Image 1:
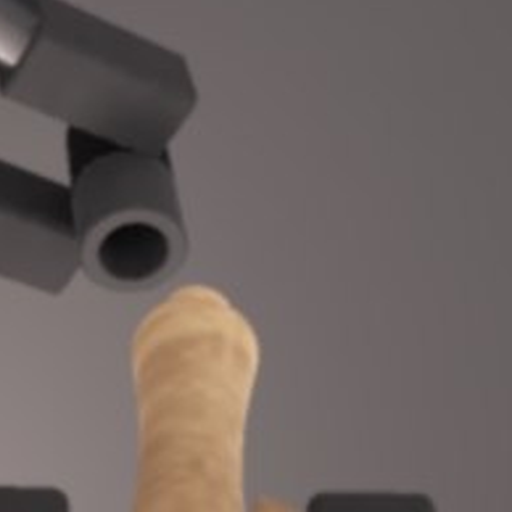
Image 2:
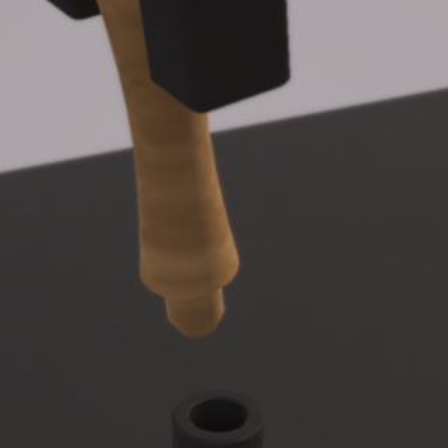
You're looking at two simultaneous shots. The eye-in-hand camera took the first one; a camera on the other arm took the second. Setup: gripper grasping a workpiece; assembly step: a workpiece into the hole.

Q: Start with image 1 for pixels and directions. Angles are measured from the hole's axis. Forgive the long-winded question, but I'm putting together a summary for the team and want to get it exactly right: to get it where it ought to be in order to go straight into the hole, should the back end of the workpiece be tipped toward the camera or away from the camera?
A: Away

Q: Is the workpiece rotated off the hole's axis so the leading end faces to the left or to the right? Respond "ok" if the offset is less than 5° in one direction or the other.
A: right

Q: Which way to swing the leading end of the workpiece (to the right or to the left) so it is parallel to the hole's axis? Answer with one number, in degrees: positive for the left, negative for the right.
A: +7
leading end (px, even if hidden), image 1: (196, 308)
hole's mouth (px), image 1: (133, 251)
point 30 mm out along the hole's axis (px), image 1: (166, 446)
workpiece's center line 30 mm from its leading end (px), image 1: (189, 468)
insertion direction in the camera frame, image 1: [-0.17, -0.48, 0.86]
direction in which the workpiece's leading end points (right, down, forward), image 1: [-0.01, -0.28, 0.96]
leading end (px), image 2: (197, 324)
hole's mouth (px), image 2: (218, 413)
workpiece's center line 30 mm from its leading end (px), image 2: (169, 127)
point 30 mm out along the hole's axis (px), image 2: (223, 200)
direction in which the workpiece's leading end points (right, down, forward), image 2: [0.08, 0.82, 0.56]
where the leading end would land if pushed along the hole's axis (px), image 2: (196, 393)
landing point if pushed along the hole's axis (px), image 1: (183, 246)

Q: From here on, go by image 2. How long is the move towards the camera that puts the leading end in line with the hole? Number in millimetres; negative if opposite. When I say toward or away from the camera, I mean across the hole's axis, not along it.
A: +4.8
